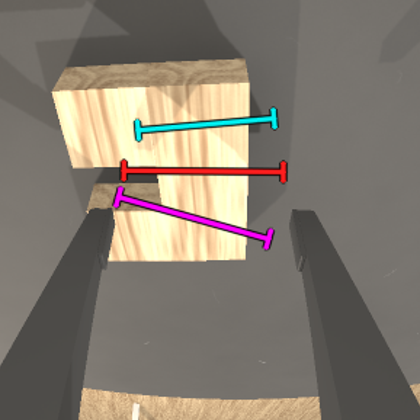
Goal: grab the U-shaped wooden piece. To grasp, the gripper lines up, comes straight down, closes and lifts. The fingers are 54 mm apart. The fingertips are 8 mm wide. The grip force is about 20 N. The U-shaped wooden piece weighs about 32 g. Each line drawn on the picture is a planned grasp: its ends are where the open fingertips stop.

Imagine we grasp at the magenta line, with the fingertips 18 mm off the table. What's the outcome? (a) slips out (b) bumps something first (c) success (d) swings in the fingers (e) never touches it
e
